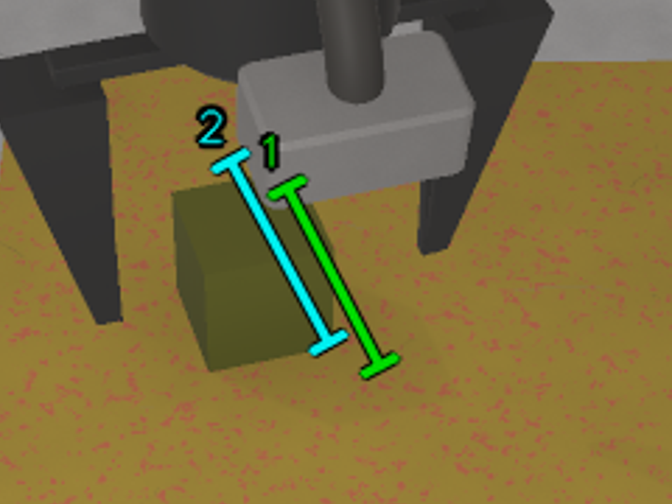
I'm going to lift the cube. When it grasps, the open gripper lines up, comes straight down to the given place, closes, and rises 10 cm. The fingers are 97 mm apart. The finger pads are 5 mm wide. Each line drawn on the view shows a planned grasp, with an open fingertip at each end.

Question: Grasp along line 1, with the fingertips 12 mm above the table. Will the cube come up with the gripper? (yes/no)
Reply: no
